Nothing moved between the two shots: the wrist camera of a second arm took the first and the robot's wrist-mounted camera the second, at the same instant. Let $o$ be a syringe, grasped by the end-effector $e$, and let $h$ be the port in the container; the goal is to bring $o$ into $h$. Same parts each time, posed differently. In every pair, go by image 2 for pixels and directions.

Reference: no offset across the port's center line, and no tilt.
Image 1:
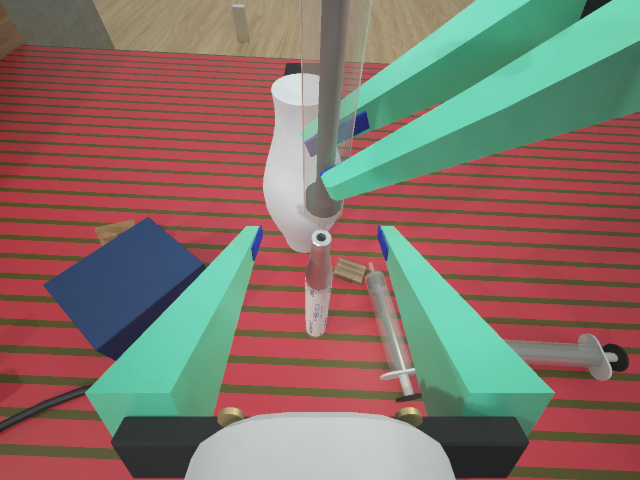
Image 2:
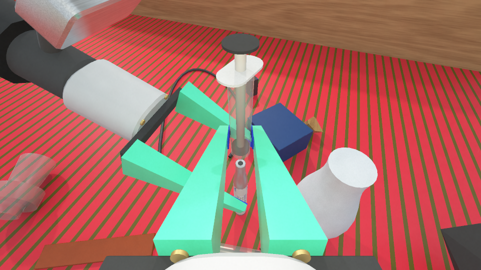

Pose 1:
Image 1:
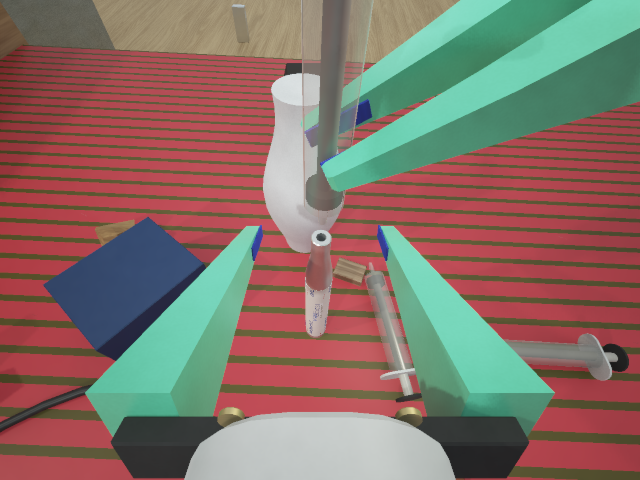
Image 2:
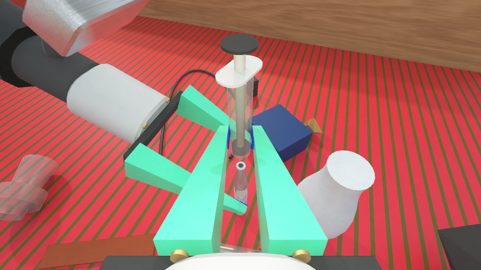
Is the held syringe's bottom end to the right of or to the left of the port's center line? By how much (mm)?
0 mm

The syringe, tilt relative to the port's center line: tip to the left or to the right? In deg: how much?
0.4° right

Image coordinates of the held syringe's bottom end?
[240, 158]

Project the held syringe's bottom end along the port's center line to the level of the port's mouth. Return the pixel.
[240, 165]

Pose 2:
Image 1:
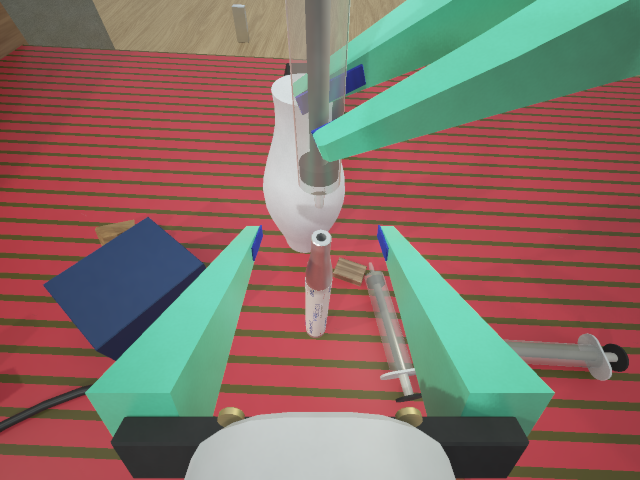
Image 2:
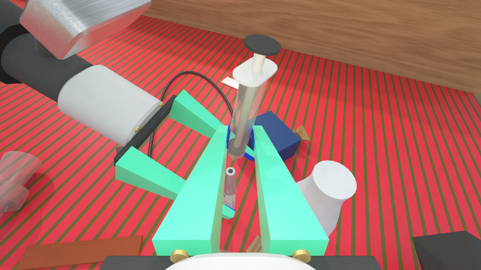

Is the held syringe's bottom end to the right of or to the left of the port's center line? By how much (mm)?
2 mm right

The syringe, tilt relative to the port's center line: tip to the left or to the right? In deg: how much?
5.8° left

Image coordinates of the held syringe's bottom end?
[233, 159]

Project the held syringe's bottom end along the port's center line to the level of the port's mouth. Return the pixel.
[232, 170]

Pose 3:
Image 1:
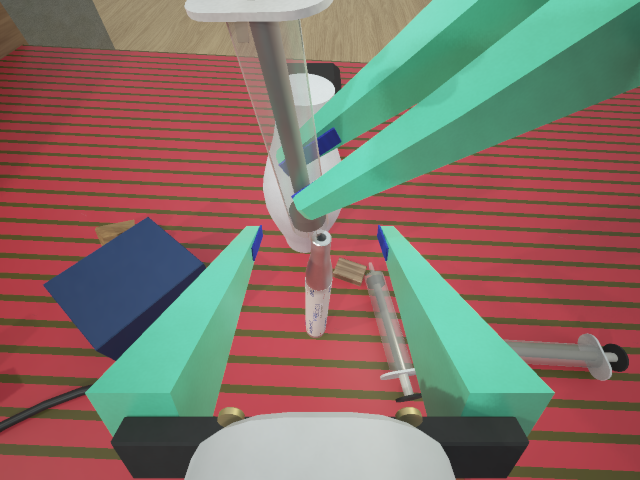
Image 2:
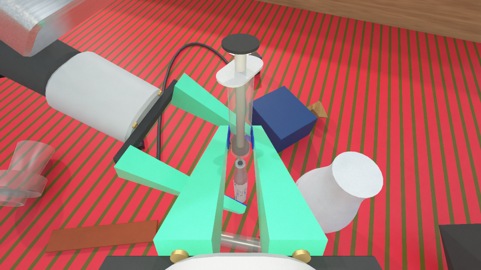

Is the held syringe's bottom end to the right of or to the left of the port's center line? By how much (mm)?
0 mm

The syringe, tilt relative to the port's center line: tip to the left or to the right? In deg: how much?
0.3° left

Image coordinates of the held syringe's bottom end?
[240, 159]

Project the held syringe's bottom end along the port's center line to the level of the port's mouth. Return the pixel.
[240, 159]
